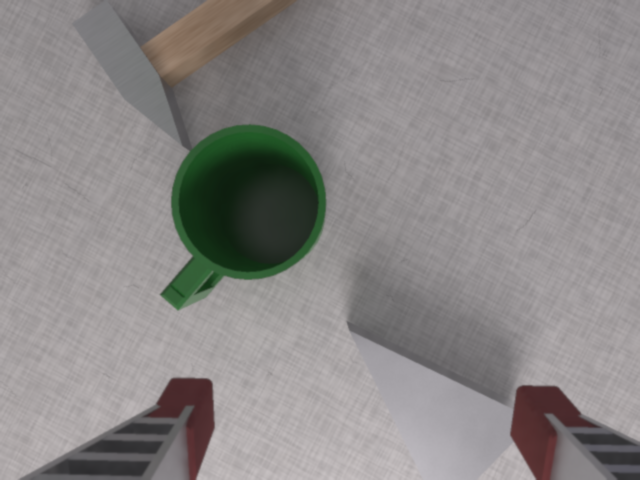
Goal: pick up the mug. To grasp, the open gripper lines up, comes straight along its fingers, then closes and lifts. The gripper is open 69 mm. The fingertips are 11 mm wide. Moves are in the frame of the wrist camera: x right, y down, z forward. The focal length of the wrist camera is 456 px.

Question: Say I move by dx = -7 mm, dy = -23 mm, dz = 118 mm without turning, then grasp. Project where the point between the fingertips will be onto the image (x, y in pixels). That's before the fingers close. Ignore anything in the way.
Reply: (325, 272)

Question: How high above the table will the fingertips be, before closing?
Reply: 71 mm

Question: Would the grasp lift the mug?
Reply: No

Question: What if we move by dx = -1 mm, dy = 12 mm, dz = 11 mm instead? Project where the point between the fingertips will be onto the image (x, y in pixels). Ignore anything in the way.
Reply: (356, 438)

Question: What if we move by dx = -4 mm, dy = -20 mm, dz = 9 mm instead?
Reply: (343, 314)

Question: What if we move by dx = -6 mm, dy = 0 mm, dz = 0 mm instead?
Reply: (338, 407)

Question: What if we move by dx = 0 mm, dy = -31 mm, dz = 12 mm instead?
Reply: (358, 271)

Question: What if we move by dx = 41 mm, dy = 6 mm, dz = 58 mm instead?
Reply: (462, 364)

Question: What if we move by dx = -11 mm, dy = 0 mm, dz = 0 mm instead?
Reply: (317, 407)

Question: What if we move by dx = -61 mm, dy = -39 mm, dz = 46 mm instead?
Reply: (166, 241)
